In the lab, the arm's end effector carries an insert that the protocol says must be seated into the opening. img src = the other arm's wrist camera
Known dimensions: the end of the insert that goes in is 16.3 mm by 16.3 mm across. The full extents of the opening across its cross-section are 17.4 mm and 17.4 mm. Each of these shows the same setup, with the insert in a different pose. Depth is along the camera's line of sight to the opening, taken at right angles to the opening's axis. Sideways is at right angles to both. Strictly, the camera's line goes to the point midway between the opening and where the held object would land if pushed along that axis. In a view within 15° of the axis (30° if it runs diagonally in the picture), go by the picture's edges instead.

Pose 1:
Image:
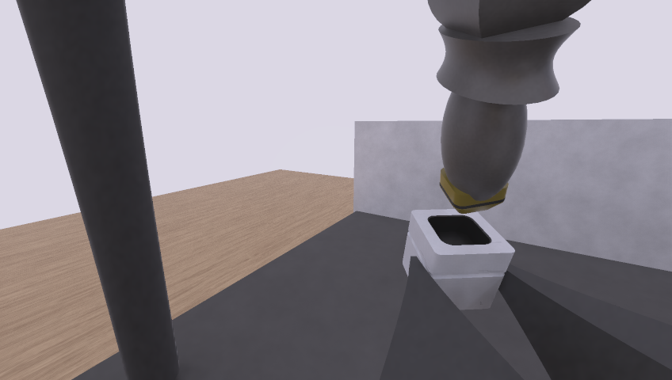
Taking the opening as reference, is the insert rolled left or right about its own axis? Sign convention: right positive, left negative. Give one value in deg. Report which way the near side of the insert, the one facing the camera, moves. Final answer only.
-1

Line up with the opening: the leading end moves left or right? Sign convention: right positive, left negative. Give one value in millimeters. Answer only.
-1

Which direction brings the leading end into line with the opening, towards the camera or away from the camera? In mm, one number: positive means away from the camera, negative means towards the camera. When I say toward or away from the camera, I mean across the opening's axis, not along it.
-2

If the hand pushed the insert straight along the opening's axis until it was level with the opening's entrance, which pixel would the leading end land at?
[460, 226]

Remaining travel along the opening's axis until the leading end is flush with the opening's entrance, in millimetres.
11 mm

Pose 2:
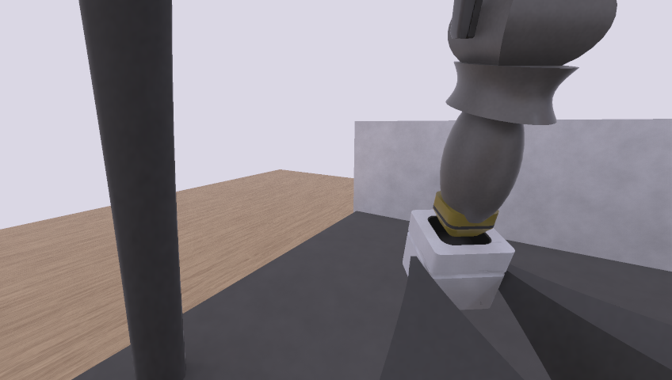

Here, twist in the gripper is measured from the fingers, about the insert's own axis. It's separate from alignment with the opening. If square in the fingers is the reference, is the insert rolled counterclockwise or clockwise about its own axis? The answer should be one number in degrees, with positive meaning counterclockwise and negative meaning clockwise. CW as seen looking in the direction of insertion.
0

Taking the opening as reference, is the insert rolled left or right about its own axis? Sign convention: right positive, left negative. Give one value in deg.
0

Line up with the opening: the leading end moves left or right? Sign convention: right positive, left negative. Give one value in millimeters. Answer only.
0

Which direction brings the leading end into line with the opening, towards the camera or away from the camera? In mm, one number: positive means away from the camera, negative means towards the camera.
0

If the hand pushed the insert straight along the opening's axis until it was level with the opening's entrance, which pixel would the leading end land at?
[457, 228]

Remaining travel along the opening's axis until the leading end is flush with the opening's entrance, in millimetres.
1 mm

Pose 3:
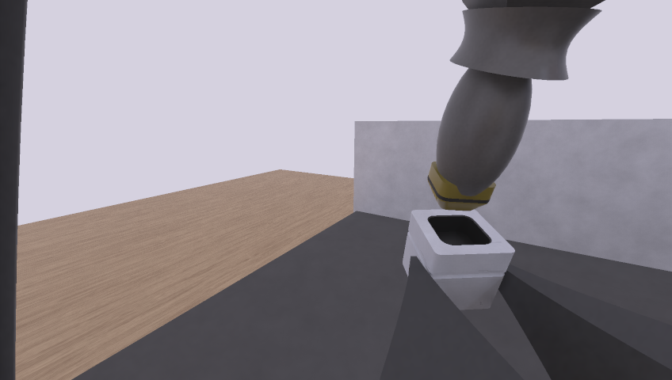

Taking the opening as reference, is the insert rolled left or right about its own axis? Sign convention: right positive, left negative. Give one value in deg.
-5

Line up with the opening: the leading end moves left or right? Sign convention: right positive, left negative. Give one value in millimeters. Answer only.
4

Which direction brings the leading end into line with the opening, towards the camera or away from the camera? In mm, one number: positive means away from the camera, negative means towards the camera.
3

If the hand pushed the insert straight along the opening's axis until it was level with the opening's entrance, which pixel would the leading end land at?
[444, 229]

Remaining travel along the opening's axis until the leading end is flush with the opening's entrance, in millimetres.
12 mm

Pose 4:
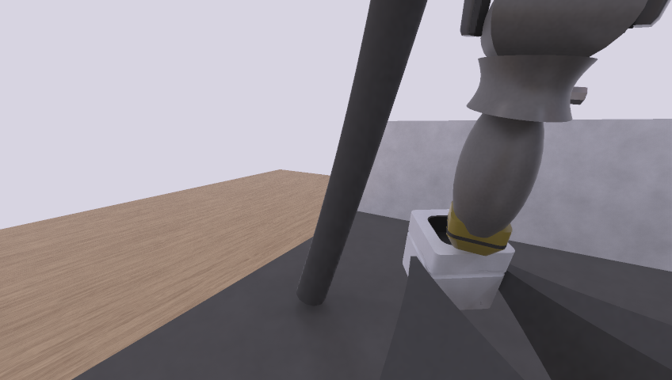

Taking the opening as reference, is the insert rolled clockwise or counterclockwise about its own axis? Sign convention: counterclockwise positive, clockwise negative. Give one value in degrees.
-26

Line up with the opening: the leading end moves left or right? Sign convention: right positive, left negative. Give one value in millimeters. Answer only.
-5

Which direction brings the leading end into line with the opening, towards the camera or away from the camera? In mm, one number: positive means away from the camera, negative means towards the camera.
10

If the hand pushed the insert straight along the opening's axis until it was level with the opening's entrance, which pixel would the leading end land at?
[468, 247]

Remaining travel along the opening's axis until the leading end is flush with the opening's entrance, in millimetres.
2 mm

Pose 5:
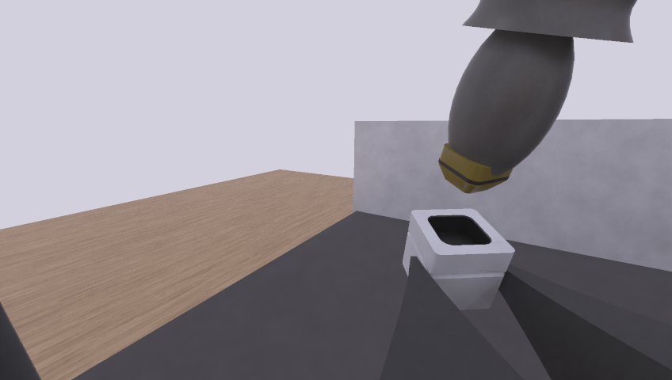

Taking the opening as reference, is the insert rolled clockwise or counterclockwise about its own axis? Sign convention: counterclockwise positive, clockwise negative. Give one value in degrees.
20

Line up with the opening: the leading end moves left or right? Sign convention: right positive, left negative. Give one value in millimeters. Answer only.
1

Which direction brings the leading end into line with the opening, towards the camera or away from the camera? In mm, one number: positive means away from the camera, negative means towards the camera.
2

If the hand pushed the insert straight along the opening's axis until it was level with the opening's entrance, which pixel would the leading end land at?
[452, 231]

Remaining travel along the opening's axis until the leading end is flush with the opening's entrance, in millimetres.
20 mm
